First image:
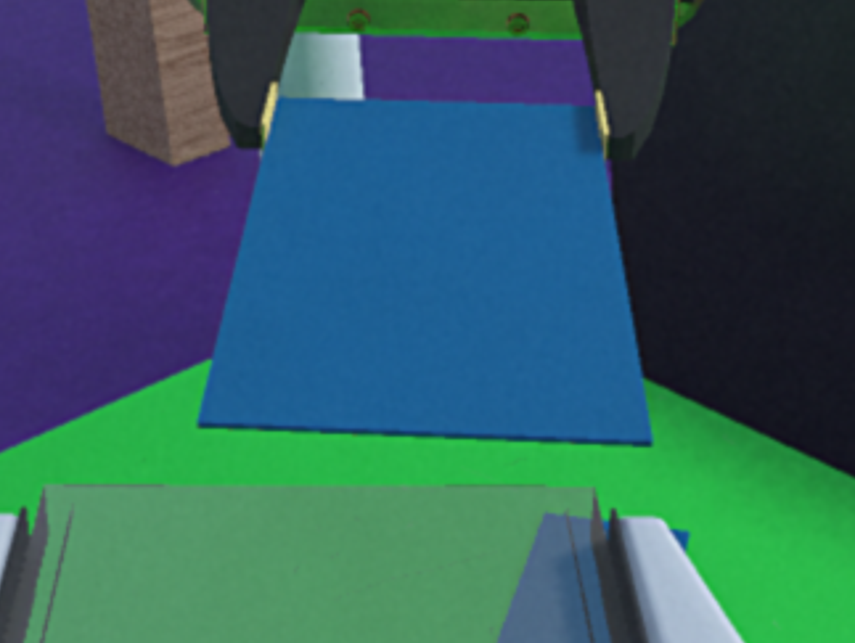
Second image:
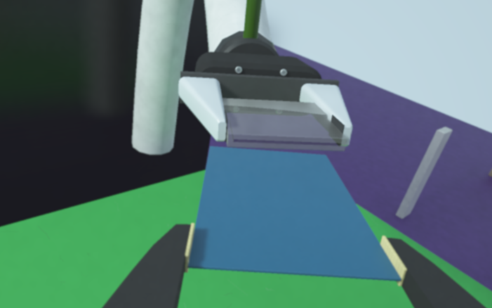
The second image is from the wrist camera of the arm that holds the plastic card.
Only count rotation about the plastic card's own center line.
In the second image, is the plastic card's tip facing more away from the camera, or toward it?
Away

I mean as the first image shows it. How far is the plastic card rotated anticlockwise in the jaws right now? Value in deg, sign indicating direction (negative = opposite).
0
